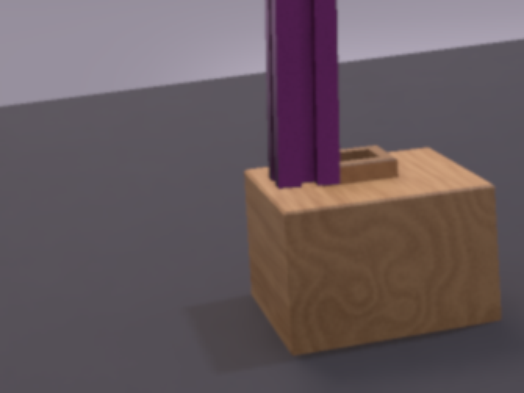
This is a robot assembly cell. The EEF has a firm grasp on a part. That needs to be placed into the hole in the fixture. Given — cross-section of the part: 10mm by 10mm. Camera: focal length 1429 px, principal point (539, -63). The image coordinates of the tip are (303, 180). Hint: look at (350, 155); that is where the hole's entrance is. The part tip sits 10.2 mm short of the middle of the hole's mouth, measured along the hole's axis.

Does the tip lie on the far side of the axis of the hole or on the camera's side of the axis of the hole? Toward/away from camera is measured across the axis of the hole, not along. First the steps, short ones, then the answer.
Tip at (303, 180), hole at (350, 155)
Gap along the axis ≈ 10.2 mm
Pushed straight in, it lands at (307, 242)
Its miss has a component of 81.2 px towards the camera
Scale that way ≈ 1.16 px/mm
Offset = 81.2 / 1.16 = 70.0 mm
Answer: camera's side

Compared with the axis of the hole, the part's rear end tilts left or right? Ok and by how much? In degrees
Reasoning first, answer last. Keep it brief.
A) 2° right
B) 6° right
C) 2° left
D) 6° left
Tip at (303, 180)
20 mm back along its center line: (301, 59)
If it were straight, that would be at (296, 59)
The difference has a component of 4.8 px right
At about 6.21 px/mm, that's 4.8 / 6.21 = 0.8 mm
Its rear end leans asin(0.8 / 20) = 2° that way, so its tip points left
Answer: A

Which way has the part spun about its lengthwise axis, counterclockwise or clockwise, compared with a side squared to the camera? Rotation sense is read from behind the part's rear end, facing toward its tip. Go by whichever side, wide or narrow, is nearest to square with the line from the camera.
counterclockwise
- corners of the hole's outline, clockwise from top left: (320, 154), (368, 148), (380, 157), (331, 163)
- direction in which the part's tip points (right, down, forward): [0.01, 1.00, 0.04]
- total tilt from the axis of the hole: 2°
